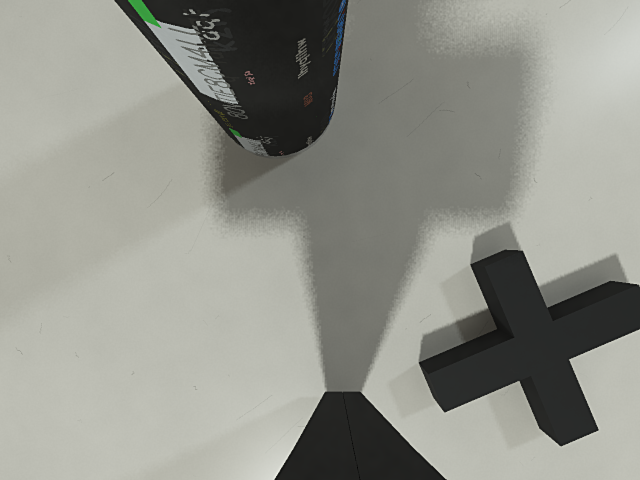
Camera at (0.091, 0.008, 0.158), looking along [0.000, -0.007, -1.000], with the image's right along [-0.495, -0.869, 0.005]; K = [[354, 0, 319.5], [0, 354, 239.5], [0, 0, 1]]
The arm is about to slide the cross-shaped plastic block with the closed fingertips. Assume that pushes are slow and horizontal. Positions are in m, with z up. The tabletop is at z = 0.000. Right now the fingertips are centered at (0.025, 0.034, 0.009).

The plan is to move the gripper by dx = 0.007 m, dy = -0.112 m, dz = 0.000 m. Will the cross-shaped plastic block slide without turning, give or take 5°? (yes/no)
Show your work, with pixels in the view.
The push goes from (342, 408) to (564, 262).
In the view, it goes mostly right.
The center of mass is at (531, 343).
The push's line passes above the center of mass.
Pushing right, above the center of mass, turns it clockwise.
Answer: no
